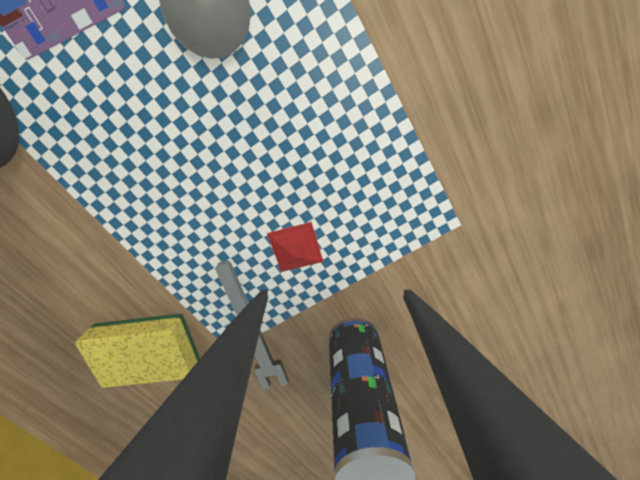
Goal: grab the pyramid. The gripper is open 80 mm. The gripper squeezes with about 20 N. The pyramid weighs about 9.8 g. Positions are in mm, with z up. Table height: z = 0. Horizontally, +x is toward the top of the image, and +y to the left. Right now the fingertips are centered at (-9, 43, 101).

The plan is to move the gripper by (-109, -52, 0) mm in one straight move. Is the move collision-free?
No

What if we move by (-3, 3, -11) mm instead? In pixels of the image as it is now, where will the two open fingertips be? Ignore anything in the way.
(267, 288) and (394, 288)

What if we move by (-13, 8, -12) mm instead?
(259, 300) and (383, 300)

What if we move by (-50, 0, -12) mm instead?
(275, 344) and (390, 344)

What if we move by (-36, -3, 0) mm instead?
(277, 340) and (402, 340)

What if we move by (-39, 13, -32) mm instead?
(261, 313) and (369, 313)

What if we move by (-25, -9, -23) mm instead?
(288, 305) and (403, 305)

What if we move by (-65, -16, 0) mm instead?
(298, 374) and (415, 374)

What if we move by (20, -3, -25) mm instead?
(276, 246) and (401, 245)
